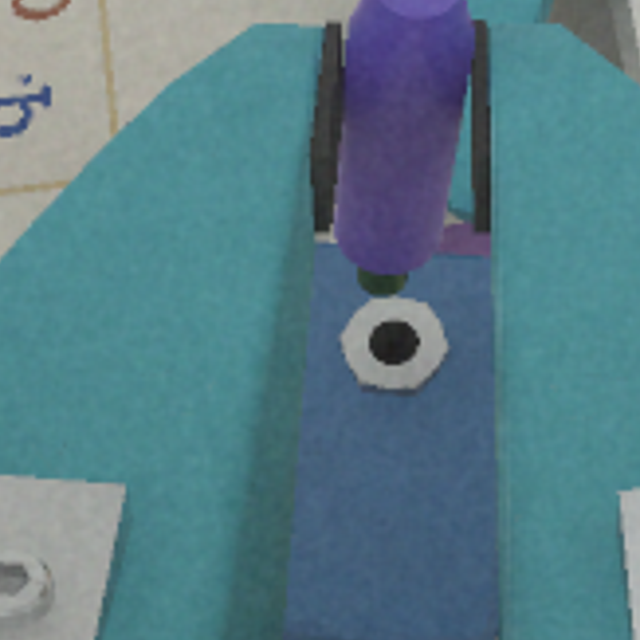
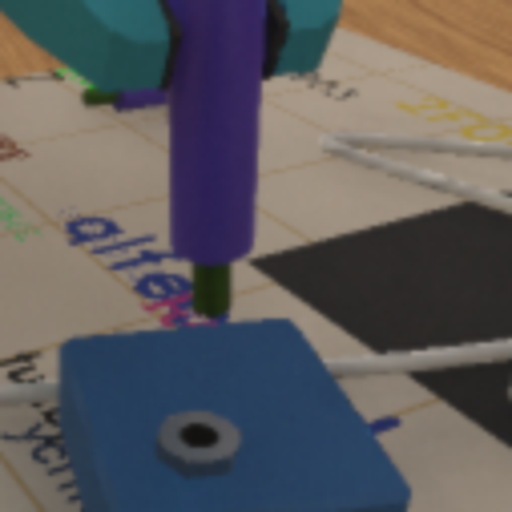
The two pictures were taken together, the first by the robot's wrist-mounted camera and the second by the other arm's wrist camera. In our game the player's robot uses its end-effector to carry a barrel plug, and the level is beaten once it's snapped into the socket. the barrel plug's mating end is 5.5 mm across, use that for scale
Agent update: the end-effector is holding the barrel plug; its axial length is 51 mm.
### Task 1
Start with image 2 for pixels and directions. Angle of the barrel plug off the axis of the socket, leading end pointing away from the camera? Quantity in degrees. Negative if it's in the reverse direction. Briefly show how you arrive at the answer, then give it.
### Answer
Leading end at (210, 310)
30 mm back along its center line: (214, 106)
If it were straight, that would be at (230, 97)
The difference has a component of 8.4 px nearer to the camera
At about 2.85 px/mm, that's 8.4 / 2.85 = 2.9 mm
Its top leans asin(2.9 / 30) = 6° that way, so its leading end points further from the camera
So: 6
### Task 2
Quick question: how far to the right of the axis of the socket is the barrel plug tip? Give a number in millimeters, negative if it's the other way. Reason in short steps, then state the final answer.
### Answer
Leading end at (210, 310), socket at (198, 436)
Gap along the axis ≈ 20.9 mm
Pushed straight in, it lands at (199, 431)
Its miss has a component of 0.6 px to the right
Scale that way ≈ 6.83 px/mm
Offset = 0.6 / 6.83 = 0.1 mm
So: 0.1
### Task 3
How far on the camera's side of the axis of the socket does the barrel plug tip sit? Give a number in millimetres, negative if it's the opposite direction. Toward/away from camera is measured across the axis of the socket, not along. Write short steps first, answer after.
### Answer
Image 2: leading end at (210, 310), socket at (198, 436)
Image 1: leading end at (381, 278), socket at (394, 342)
Let g be the gap along the axis, d the offset away from image 2's camera, and s the offset to the right in image 2
s ≈ 0.1 mm
In image 2 it looks 17.3 mm out along the axis: 0.8 g + 0.61 d = 17.3
In image 1 it looks 7.1 mm out along the axis: 0.38 g - 0.79 d + 0.48 s = 7.1
Solving: g = 20.8 mm, d = 1.1 mm
So: -1.1
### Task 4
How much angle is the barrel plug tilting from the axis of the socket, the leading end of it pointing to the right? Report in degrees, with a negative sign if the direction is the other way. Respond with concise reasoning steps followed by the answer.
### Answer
Leading end at (210, 310)
30 mm back along its center line: (214, 106)
If it were straight, that would be at (230, 97)
The difference has a component of 14.9 px to the left
At about 8.38 px/mm, that's 14.9 / 8.38 = 1.8 mm
Its top leans asin(1.8 / 30) = 3° that way, so its leading end points to the right
So: 3
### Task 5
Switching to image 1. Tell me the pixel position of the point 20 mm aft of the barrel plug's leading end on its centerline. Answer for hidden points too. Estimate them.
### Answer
(393, 182)
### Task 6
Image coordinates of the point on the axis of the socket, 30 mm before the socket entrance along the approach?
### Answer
(383, 233)
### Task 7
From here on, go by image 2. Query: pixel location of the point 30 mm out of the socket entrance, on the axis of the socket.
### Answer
(215, 254)
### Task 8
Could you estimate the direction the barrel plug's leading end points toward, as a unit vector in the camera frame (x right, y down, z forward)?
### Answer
[0.08, 0.78, 0.62]
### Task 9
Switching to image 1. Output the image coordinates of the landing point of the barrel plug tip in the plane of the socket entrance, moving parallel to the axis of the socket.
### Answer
(389, 350)
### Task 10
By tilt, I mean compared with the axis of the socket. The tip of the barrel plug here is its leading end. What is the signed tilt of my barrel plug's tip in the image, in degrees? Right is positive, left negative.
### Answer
-6°
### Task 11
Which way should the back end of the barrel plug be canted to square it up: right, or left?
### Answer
It should be canted left.
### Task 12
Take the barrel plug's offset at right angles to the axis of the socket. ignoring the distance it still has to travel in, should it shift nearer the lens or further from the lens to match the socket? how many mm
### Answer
further from the lens, 0.9 mm
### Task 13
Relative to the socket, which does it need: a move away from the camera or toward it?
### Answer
away
